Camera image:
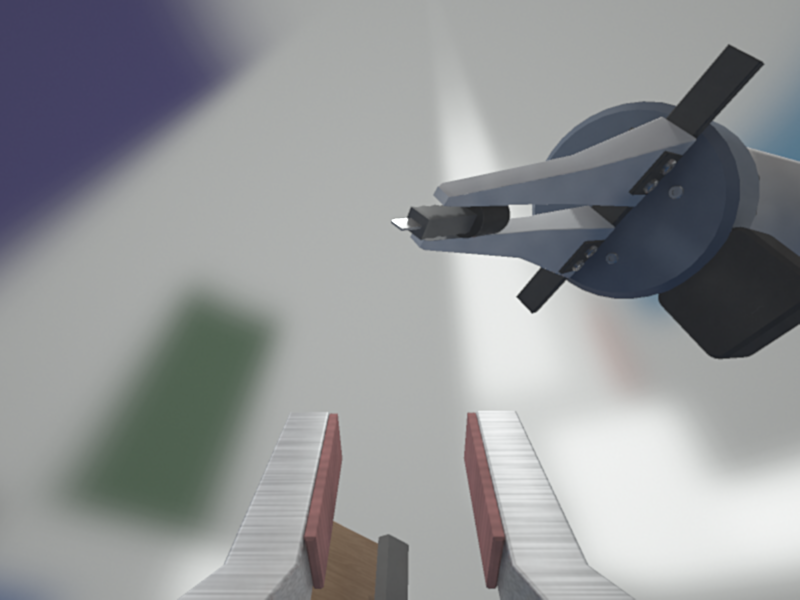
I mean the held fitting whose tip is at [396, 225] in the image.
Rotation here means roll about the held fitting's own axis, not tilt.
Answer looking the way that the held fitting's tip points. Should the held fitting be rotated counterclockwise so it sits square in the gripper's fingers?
yes

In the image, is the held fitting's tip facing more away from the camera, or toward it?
toward
